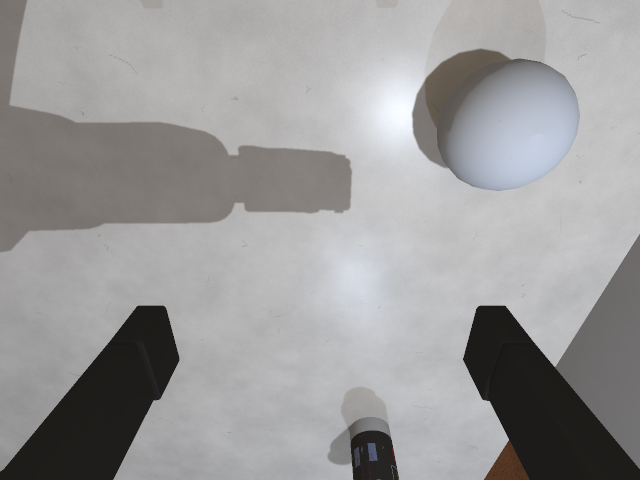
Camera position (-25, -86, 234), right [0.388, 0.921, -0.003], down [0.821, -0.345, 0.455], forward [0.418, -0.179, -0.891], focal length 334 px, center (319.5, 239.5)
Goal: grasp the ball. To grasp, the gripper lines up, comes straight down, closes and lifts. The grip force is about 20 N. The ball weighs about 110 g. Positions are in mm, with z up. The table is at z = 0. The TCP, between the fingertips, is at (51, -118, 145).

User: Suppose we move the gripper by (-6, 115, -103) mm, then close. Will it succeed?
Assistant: Yes

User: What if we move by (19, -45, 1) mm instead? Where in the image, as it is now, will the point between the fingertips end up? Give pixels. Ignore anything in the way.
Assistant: (235, 402)

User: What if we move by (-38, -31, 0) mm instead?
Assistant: (185, 278)
